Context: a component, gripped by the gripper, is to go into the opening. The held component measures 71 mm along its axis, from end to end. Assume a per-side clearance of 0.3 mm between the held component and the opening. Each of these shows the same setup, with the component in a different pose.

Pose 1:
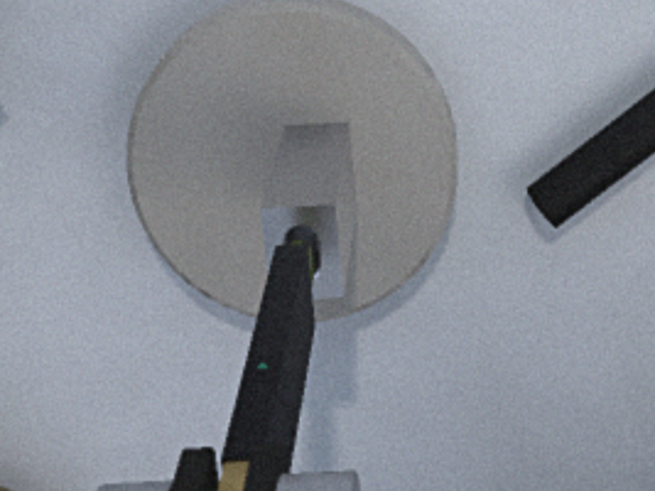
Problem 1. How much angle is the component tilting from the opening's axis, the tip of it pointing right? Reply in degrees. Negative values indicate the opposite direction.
0

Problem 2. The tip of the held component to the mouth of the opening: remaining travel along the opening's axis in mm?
1.5 mm

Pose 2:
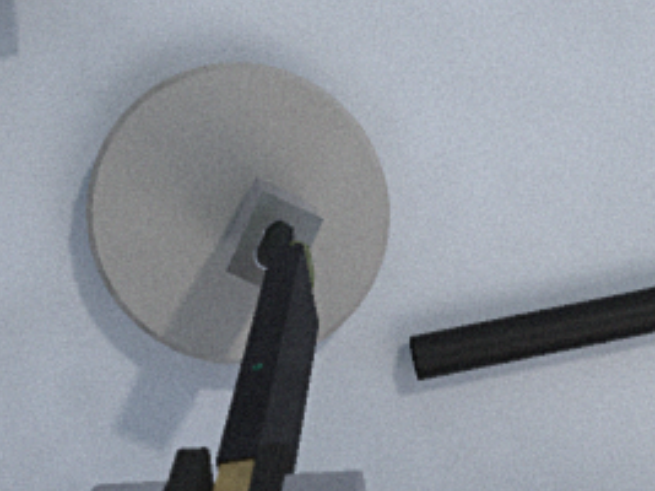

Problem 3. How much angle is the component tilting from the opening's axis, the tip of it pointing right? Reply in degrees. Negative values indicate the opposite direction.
7

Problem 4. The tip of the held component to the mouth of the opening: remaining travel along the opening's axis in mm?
Unclear from nearly end-on: roughly 6 to 25 mm. A look from the side would settle it.

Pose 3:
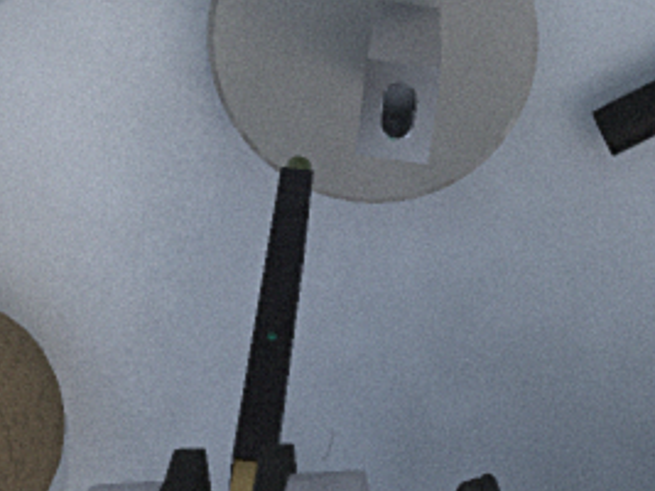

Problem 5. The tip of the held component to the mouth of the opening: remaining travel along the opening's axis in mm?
Unclear from nearly end-on: roughly 0 to 14 mm. A look from the side would settle it.

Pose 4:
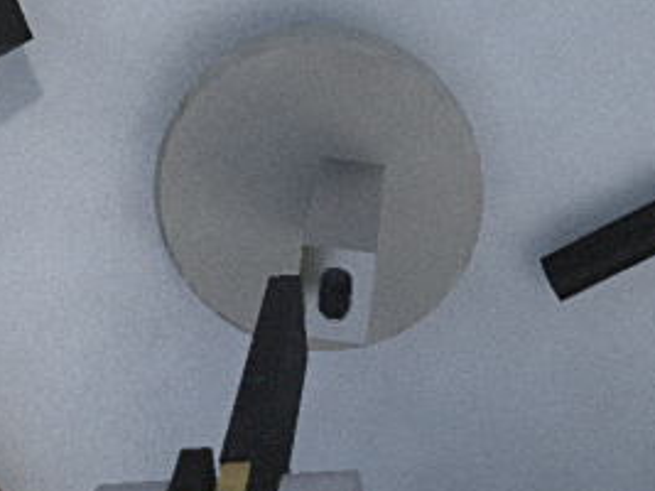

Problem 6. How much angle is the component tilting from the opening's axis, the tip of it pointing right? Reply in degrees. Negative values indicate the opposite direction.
0

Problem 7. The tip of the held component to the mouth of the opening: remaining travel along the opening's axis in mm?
1.3 mm

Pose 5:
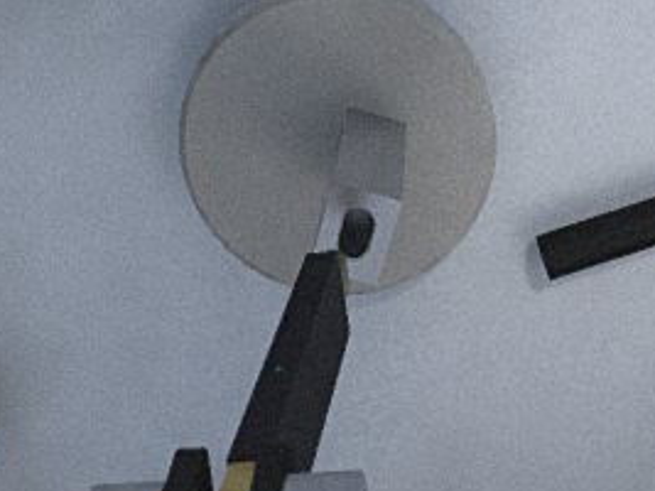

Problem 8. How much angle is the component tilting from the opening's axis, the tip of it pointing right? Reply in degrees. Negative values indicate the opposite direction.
3

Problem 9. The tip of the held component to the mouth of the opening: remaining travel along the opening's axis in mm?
10.7 mm

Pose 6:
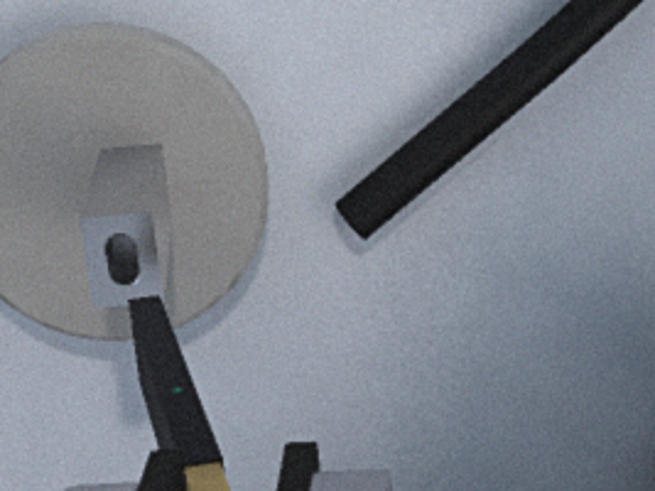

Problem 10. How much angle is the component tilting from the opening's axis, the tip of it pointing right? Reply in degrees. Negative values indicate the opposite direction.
-7

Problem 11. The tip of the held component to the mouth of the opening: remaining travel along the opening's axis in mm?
10.8 mm

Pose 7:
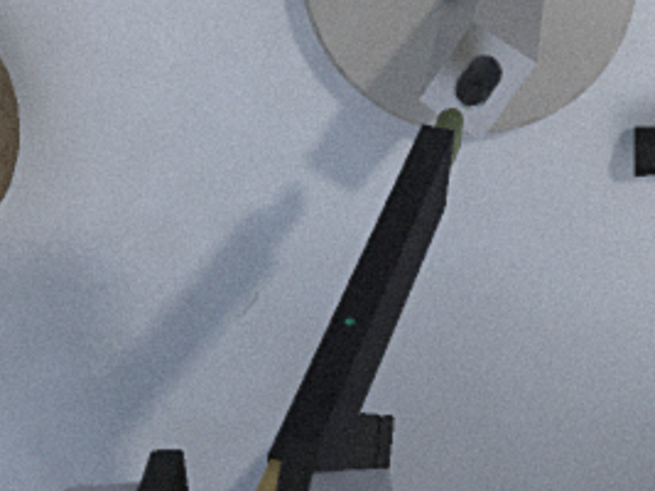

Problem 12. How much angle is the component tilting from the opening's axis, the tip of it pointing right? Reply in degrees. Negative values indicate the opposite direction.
7

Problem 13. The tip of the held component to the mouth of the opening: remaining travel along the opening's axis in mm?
10.0 mm

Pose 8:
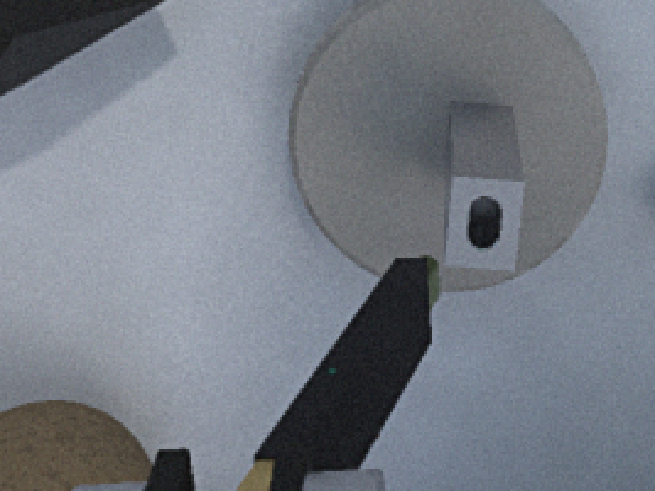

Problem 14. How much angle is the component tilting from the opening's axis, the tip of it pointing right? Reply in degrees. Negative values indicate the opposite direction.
12

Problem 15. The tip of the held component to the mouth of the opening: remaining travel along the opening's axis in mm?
10.8 mm
